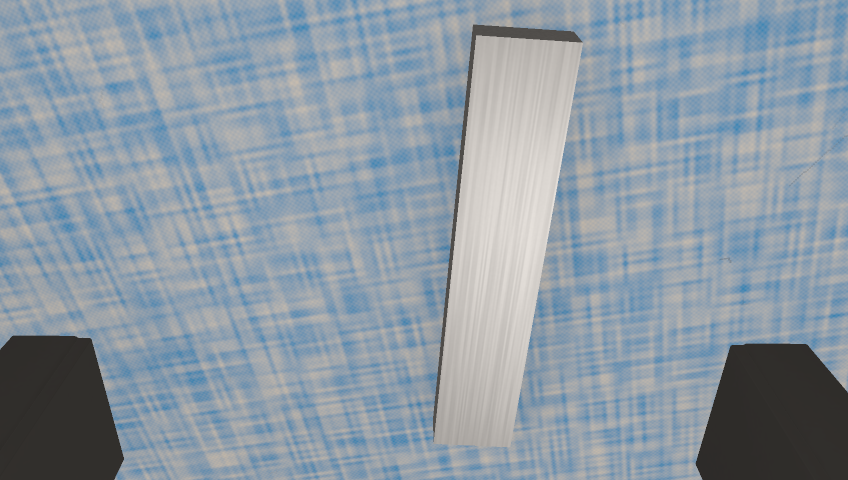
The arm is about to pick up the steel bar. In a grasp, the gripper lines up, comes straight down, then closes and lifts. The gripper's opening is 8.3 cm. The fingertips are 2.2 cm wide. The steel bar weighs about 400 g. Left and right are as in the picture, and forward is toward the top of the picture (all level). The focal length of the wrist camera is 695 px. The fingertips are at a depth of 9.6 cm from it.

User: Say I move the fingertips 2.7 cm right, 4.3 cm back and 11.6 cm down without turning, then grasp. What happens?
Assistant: It's held firmly, and lifts cleanly.

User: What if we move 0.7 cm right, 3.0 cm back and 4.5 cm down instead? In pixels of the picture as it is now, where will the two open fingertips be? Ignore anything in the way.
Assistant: (254, 359) and (638, 363)

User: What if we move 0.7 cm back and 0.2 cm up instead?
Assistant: (115, 445) and (705, 450)

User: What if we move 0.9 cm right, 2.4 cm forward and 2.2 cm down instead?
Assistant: (189, 171) and (747, 179)
